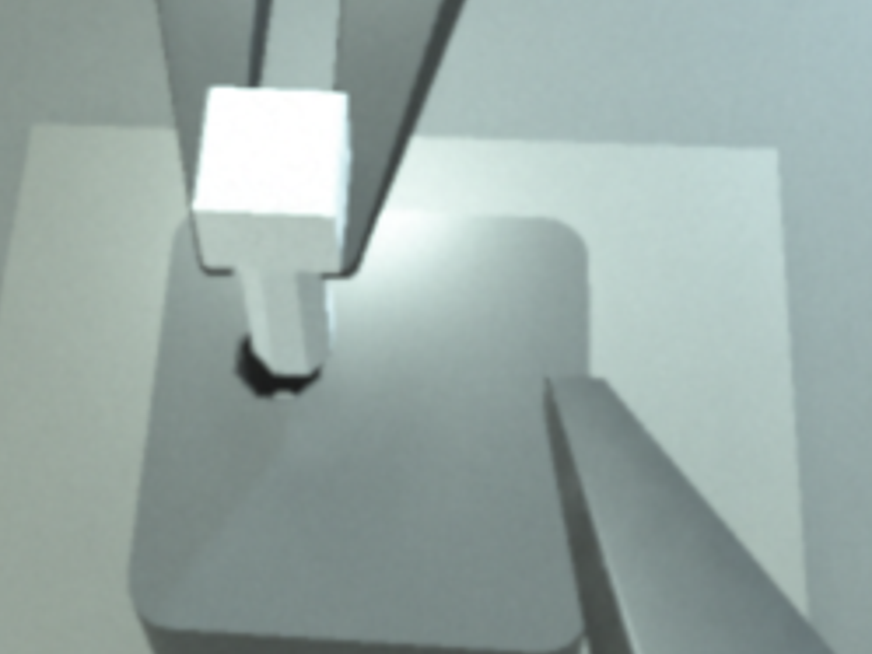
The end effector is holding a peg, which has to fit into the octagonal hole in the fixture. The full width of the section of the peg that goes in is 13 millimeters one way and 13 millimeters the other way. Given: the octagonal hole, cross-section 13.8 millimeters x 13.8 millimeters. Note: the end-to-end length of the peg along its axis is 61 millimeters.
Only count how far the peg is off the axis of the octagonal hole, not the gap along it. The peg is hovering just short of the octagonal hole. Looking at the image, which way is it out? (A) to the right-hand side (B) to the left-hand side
A
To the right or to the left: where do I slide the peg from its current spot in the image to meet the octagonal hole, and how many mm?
To the left, 3.1 mm
